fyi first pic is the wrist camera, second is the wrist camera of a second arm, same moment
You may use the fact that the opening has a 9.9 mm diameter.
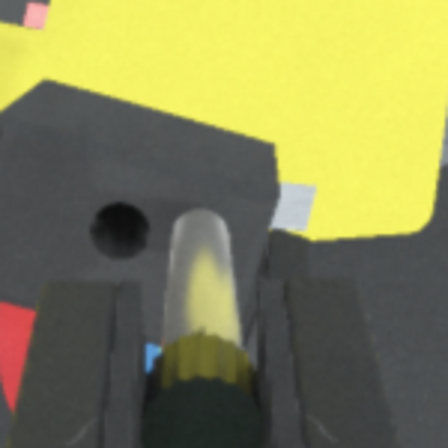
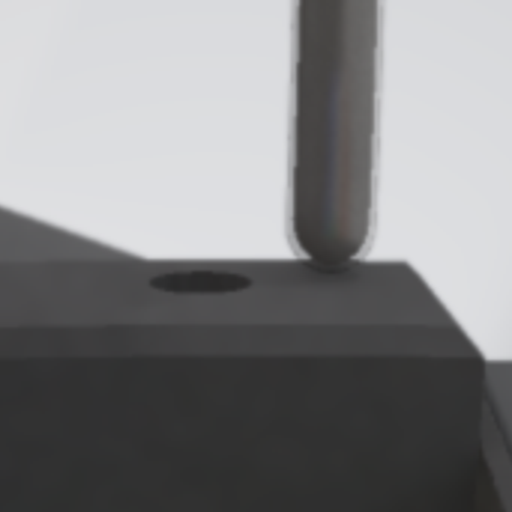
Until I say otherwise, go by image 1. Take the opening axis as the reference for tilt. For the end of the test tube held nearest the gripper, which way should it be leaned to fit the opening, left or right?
left
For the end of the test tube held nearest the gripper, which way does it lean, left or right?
right
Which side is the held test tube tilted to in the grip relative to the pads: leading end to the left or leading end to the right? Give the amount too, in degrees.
0.0 deg
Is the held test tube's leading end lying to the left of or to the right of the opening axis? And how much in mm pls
Right, 13.1 mm
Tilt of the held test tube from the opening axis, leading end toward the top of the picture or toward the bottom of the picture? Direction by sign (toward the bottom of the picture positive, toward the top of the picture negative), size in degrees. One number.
3.4
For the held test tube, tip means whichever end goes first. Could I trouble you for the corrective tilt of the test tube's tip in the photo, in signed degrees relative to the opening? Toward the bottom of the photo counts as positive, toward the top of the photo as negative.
-3.4°
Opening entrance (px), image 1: (120, 231)
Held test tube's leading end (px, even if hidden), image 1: (200, 231)
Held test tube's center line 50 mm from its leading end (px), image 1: (201, 302)
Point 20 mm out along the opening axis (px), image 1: (106, 262)
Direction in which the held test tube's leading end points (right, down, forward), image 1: [-0.01, -0.33, 0.95]
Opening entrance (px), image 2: (200, 282)
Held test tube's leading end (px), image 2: (329, 271)
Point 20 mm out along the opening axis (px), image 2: (200, 71)
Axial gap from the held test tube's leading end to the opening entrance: 0.2 mm
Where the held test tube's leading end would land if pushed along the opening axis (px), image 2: (329, 274)
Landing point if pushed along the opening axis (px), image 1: (200, 231)
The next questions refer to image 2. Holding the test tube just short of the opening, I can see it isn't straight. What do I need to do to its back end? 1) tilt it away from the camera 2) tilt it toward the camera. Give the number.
2
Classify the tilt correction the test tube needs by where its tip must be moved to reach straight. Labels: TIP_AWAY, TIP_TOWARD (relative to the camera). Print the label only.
TIP_AWAY
